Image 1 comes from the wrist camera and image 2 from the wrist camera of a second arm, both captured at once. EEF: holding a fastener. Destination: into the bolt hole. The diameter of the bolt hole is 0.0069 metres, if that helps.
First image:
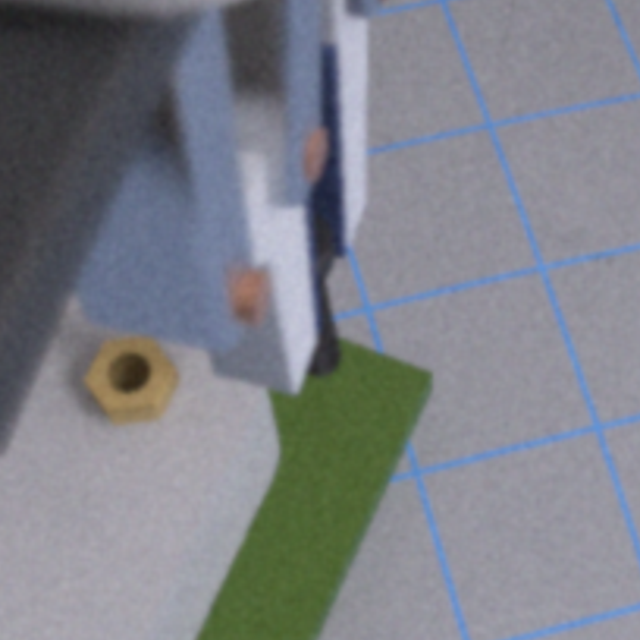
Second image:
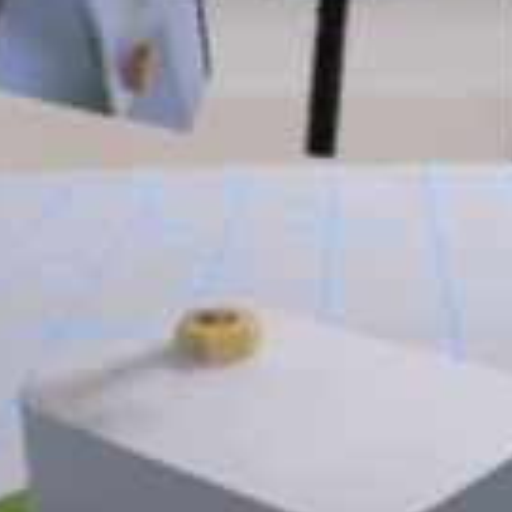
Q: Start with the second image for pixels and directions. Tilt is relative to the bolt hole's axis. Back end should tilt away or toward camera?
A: away
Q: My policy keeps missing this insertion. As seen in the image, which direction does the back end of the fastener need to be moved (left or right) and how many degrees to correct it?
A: Left, 6 degrees
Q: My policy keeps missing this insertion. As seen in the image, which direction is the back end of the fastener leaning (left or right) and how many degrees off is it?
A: Right, 6 degrees
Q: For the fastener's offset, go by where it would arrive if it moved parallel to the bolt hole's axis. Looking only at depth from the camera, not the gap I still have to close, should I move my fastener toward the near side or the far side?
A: Toward the near side.
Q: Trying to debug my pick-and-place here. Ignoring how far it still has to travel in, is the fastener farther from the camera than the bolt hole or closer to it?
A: Farther
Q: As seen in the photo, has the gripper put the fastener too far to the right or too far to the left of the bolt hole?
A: It has put it too far to the right.
